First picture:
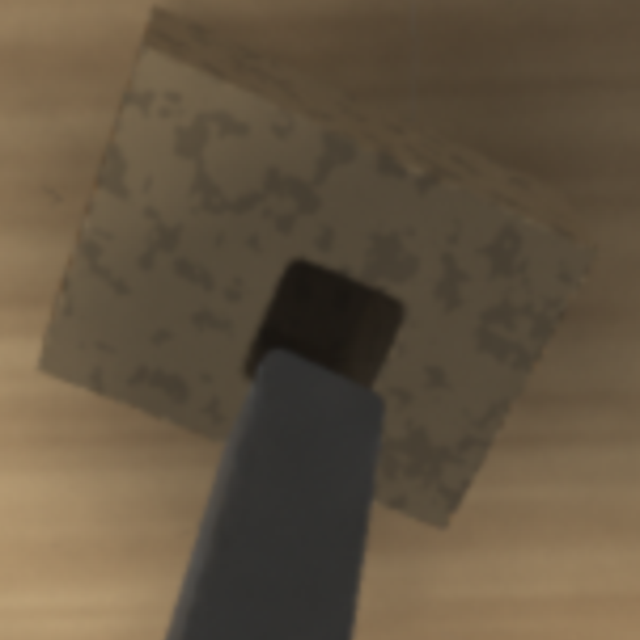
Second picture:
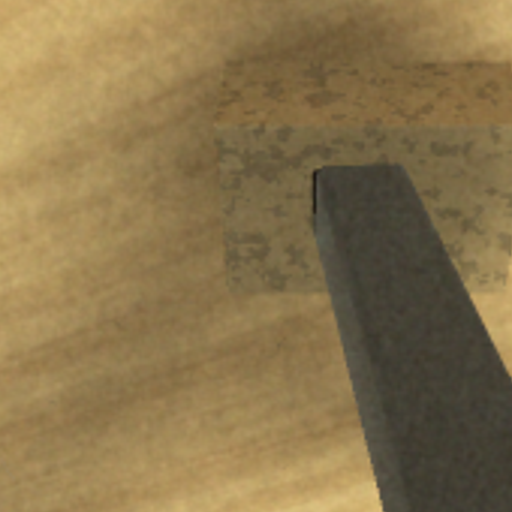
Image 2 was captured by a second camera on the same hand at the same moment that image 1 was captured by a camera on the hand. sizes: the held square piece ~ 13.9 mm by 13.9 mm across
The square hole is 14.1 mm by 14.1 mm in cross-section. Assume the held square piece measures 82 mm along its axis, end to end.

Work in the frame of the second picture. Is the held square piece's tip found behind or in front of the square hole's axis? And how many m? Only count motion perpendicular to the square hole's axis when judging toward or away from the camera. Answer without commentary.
In front, 0.006 m

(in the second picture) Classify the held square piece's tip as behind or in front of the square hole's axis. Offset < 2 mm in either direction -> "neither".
In front

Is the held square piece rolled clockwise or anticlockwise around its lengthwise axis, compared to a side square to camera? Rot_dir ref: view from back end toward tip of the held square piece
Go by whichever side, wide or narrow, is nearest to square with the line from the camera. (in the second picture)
Clockwise

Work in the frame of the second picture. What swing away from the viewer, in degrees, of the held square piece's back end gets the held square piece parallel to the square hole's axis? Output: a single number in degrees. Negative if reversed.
5

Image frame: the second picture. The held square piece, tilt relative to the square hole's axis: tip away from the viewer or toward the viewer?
Away

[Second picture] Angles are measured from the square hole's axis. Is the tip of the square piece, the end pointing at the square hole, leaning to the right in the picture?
No

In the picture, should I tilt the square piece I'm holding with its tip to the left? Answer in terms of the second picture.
No
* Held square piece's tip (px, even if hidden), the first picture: (304, 427)
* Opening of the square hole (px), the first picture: (324, 343)
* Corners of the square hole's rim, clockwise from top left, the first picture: (291, 254), (412, 306), (354, 426), (239, 379)
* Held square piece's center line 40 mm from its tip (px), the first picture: (258, 626)
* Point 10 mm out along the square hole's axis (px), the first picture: (329, 376)
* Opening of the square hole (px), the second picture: (354, 205)
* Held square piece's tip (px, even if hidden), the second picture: (359, 205)
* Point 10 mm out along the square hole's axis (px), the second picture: (357, 239)
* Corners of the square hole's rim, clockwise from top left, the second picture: (312, 168), (399, 168), (393, 240), (312, 240)
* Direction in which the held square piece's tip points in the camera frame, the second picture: [-0.11, -0.57, 0.81]
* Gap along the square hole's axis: 0.009 m
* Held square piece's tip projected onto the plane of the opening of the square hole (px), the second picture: (356, 173)
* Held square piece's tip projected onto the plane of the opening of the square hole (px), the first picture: (300, 394)

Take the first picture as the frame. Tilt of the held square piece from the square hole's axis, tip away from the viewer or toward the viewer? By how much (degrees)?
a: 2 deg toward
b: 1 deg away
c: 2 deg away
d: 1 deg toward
a

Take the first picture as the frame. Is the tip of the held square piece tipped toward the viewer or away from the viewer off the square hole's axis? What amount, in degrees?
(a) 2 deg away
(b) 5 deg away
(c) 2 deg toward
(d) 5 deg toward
c
